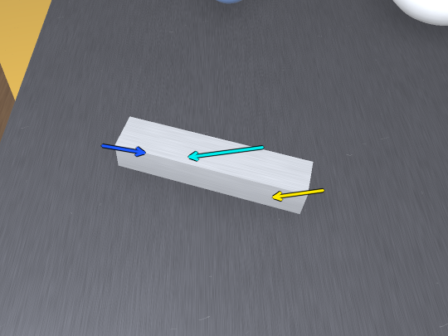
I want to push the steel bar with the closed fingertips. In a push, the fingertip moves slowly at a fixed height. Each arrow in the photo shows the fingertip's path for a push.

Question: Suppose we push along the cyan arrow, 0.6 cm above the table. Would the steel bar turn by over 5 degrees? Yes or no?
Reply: Yes
